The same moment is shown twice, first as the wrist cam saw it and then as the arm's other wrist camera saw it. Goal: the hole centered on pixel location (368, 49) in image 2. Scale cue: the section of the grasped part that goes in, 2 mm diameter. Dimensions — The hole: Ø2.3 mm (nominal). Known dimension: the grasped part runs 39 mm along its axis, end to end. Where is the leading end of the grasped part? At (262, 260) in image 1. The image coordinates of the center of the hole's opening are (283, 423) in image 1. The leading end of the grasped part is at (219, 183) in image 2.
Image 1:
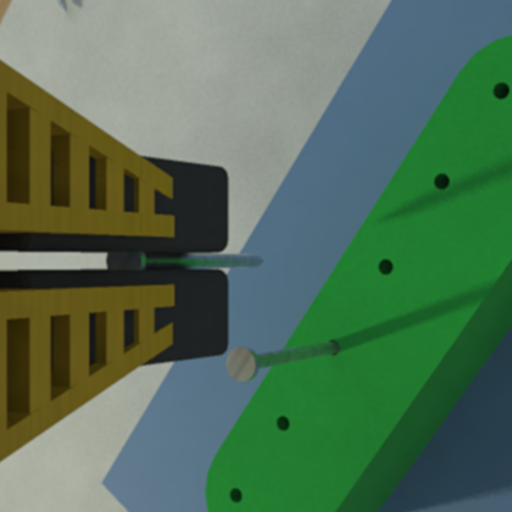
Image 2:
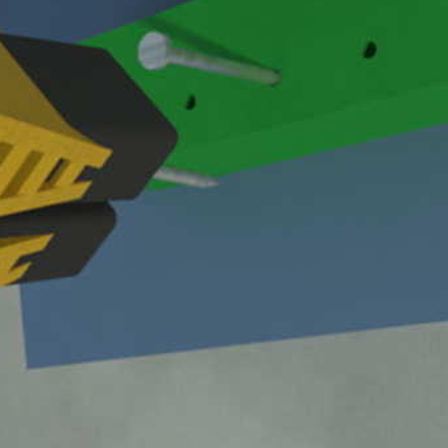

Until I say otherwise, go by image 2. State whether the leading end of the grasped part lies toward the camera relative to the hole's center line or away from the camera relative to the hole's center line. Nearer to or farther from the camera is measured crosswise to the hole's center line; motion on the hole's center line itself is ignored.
away
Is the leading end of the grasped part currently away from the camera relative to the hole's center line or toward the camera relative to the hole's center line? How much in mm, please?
away, 15 mm
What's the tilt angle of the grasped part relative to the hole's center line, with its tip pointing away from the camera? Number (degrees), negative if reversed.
-7
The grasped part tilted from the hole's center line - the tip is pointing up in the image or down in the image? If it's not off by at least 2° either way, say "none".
down
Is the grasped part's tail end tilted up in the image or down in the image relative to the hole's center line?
up
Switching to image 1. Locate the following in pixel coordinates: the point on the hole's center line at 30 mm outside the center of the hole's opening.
(163, 460)
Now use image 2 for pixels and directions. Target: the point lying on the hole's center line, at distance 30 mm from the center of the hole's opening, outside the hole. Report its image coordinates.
(231, 8)
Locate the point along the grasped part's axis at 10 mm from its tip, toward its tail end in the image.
(165, 172)
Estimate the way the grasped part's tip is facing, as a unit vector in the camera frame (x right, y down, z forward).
[0.66, 0.15, 0.74]
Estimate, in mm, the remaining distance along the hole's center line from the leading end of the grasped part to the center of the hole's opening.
7 mm
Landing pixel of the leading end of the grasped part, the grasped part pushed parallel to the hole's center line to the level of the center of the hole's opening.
(250, 185)
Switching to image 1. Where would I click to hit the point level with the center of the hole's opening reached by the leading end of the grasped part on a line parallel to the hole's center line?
(287, 260)
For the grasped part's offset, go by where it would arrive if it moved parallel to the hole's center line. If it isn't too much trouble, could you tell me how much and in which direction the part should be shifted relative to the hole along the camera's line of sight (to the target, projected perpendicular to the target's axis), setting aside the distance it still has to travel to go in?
5 mm away from the camera
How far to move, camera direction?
5 mm away from the camera.
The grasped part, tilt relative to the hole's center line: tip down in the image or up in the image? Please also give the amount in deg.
up, 1°
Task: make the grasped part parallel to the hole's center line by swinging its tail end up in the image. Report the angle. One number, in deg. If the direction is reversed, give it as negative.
1
